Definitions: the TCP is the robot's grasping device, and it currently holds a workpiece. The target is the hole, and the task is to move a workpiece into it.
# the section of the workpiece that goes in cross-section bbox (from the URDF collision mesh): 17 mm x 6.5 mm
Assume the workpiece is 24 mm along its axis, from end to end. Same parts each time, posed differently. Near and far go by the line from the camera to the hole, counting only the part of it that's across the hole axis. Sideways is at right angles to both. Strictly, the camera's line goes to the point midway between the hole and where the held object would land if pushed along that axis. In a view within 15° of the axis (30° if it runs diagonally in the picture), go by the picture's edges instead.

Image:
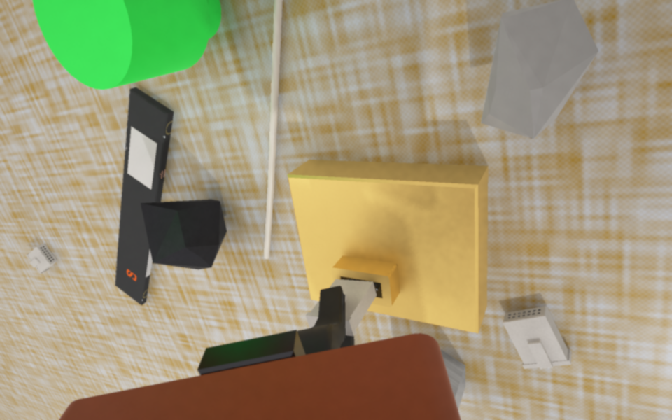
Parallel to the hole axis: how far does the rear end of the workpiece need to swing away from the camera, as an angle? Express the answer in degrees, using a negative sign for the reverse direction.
-2

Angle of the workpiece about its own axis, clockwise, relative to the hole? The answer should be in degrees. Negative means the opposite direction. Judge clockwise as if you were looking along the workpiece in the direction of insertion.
-6
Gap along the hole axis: 0.3 mm

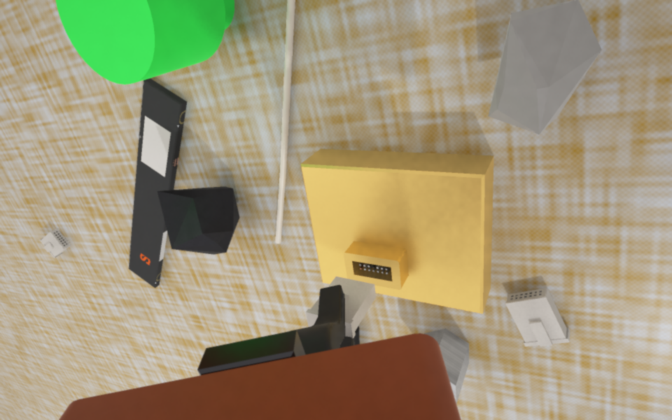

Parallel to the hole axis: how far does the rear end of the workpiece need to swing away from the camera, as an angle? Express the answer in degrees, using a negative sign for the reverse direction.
0

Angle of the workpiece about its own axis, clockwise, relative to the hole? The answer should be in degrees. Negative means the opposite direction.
1
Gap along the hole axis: 12.5 mm

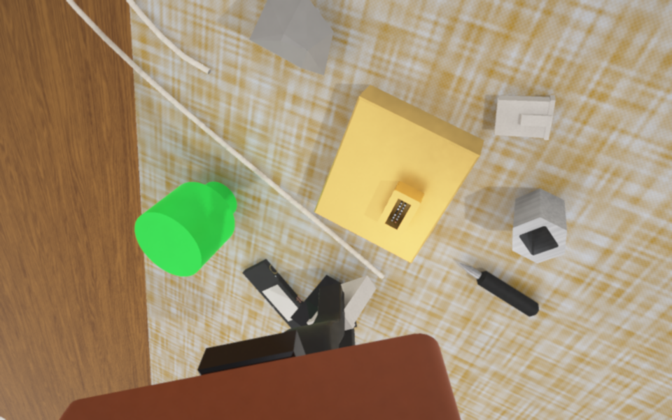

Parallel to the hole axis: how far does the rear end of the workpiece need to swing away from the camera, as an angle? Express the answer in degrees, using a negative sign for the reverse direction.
0

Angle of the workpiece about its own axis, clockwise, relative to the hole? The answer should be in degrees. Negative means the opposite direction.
32
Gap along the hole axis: 60.5 mm

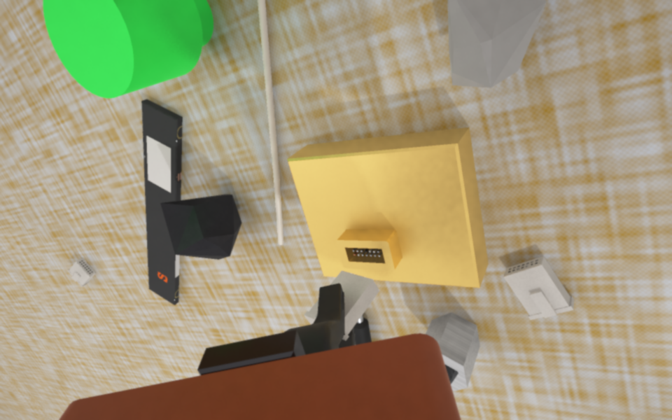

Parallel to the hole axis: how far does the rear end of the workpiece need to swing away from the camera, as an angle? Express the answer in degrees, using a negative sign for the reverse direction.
-22

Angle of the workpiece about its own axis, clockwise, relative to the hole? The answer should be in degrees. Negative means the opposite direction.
-3
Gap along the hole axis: 17.5 mm

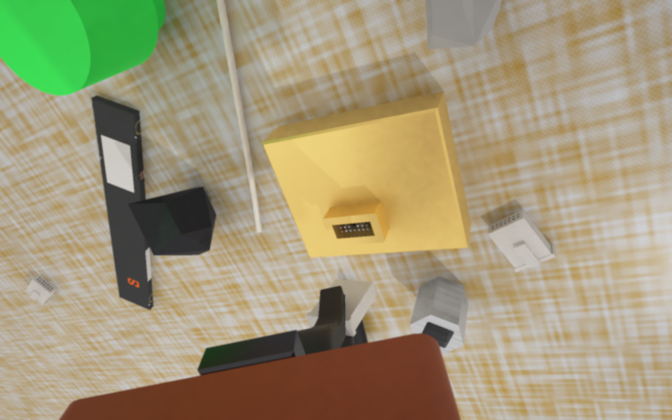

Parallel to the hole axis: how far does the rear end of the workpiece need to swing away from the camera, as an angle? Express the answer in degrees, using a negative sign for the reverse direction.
0

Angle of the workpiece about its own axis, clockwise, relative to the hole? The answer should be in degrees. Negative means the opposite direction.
1
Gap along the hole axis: 20.5 mm

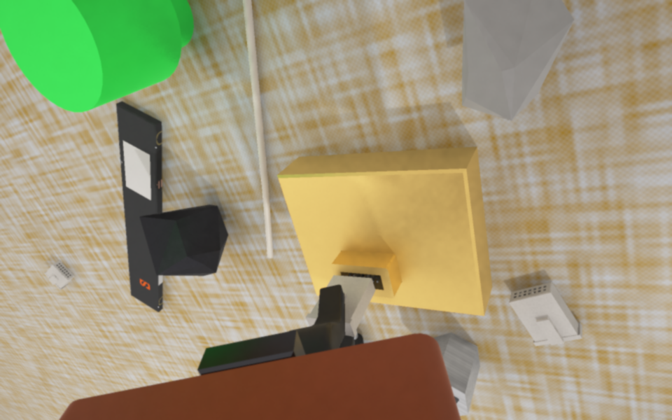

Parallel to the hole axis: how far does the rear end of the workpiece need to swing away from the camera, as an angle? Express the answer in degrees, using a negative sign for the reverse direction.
-3

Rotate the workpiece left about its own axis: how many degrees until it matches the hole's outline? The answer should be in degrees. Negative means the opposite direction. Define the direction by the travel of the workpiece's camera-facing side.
-1
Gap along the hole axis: 1.1 mm

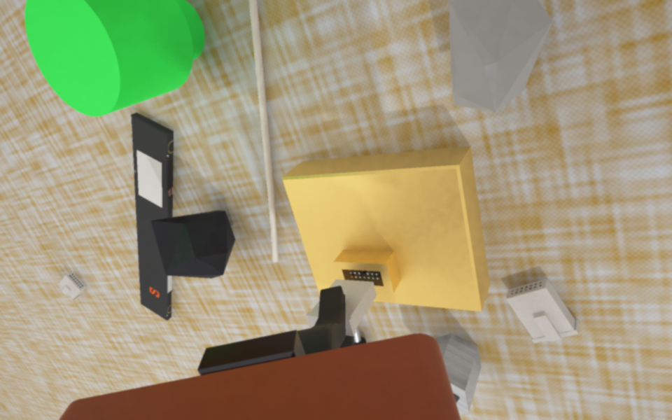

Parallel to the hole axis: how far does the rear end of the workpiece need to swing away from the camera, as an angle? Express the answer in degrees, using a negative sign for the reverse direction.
0

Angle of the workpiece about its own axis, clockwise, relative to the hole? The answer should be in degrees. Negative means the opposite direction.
0
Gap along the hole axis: 6.3 mm
